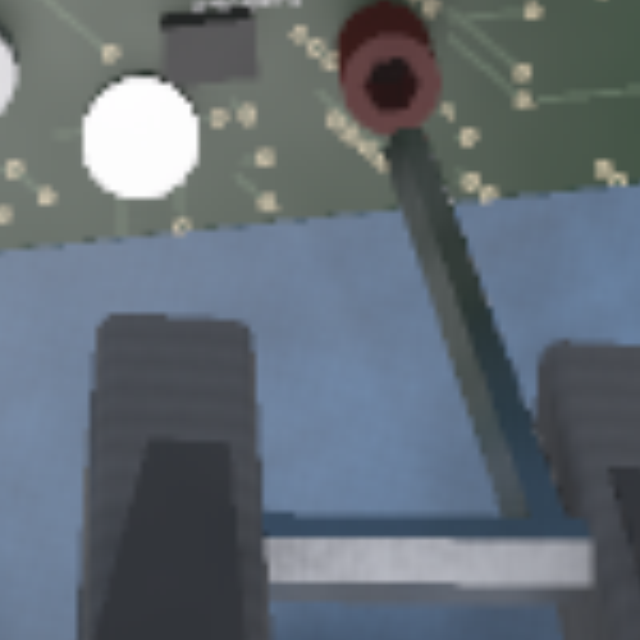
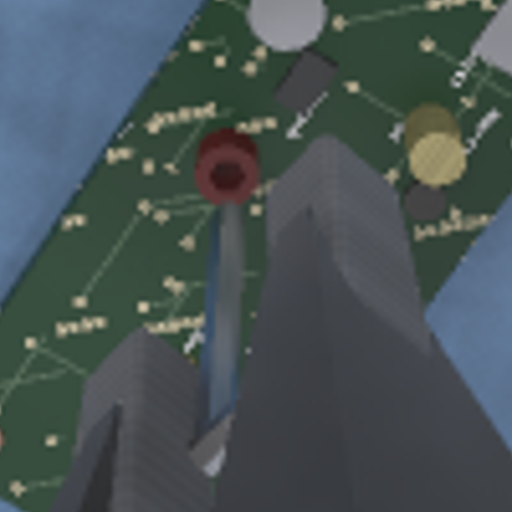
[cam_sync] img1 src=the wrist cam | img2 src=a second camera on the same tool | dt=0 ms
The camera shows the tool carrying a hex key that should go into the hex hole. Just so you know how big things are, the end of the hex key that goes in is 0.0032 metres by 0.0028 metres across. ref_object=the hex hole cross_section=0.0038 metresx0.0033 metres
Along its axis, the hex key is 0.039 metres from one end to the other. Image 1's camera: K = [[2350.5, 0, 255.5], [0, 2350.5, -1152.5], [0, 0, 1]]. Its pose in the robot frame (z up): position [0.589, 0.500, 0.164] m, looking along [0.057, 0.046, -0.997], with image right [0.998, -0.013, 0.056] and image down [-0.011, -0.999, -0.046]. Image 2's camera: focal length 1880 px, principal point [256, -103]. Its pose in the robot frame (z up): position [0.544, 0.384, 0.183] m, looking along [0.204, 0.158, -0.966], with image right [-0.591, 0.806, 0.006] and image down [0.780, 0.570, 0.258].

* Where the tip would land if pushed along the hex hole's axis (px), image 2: [229, 177]
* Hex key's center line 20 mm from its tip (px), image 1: [472, 337]
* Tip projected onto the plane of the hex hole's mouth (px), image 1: [391, 82]
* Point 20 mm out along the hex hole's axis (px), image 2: [225, 266]
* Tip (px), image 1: [407, 150]
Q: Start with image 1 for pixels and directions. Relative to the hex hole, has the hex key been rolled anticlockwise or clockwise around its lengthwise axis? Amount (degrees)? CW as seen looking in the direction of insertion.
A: Can't tell exactly from this view: somewhere between 13.0° clockwise and 17.0° anticlockwise. A closer look or another angle would help.
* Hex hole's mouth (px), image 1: [391, 85]
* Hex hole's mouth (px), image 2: [227, 176]
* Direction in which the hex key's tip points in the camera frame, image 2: [0.01, -0.31, 0.95]
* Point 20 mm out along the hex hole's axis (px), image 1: [431, 255]
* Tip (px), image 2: [228, 214]
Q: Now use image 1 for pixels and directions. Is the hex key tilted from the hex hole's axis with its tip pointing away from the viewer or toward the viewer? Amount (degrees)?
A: 0.1° away
